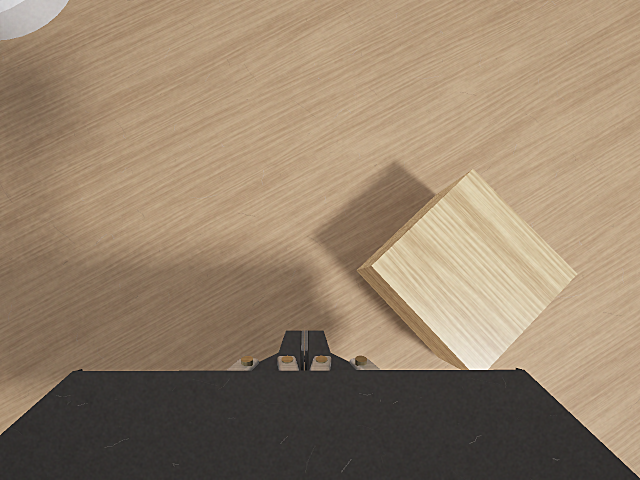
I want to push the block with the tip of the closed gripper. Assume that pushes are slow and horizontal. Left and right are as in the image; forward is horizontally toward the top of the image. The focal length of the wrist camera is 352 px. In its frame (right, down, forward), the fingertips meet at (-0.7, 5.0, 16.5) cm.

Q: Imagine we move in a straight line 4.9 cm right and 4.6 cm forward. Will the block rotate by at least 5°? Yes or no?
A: Yes
